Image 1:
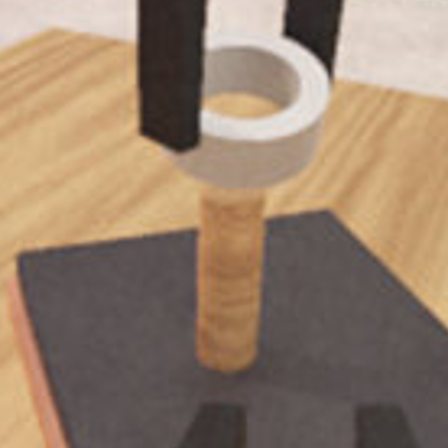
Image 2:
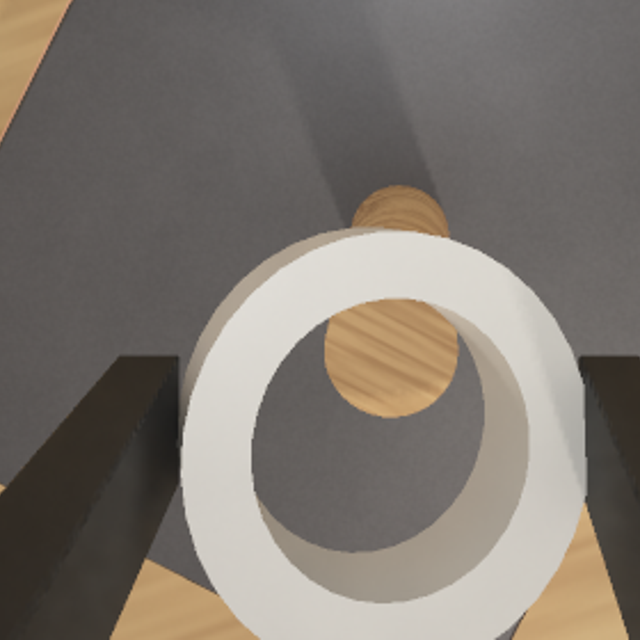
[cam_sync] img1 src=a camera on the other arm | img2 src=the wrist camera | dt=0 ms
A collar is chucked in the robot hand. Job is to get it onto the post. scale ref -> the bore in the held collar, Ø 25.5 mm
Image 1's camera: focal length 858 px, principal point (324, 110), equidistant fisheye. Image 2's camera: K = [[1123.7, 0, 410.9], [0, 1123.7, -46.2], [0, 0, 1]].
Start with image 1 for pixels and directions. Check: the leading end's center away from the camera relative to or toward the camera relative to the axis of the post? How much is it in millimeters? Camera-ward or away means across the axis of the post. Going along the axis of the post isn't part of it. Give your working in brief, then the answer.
Image 1: leading end at (238, 130), post at (233, 189)
Image 2: leading end at (364, 416), post at (390, 351)
Let g be the gap along the axis, d the offset away from image 1's camera, and s the offset to the right in image 1
s ≈ 0.4 mm
In image 1 it looks 13.3 mm out along the axis: 0.89 g + 0.45 d = 13.3
In image 2 it looks -2.2 mm across the axis (right is positive): -0.71 d - 0.71 s = -2.2
Solving: g = 13.6 mm, d = 2.7 mm
So: Away, 2.7 mm
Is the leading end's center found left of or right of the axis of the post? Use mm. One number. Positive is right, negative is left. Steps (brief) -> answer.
Leading end at (238, 130), post at (233, 189)
Gap along the axis ≈ 13.6 mm
Pushed straight on, it lands at (235, 184)
Its miss has a component of 1.9 px right
Scale that way ≈ 4.33 px/mm
Offset = 1.9 / 4.33 = 0.4 mm
So: 0.4
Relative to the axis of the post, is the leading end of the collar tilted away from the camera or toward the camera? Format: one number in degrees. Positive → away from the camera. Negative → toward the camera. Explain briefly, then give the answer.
If it were straight, the collar would be seen about 67° from end-on
It's seen about 48° from end-on
Its tail end leans 67 - 48 = 19° toward the camera, so its leading end points away from the camera
So: 19
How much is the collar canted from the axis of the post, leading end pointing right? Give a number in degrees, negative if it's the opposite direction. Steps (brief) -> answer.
Leading end at (238, 130)
10 mm back along its center line: (241, 96)
If it were straight, that would be at (240, 89)
The difference has a component of 1.2 px right
At about 4.55 px/mm, that's 1.2 / 4.55 = 0.3 mm
Its tail end leans asin(0.3 / 10) = 2° that way, so its leading end points left
So: -2
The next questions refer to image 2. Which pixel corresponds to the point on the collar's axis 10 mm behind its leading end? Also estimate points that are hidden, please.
(384, 436)
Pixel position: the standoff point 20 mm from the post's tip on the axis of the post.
(385, 431)
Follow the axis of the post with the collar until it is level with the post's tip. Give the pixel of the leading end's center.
(370, 363)
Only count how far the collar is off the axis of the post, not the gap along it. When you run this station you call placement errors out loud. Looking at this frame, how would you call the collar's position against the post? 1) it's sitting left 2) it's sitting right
1
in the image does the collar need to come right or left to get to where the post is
right
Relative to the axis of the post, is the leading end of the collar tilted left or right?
Left
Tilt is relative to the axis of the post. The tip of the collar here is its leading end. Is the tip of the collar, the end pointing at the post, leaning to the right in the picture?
No
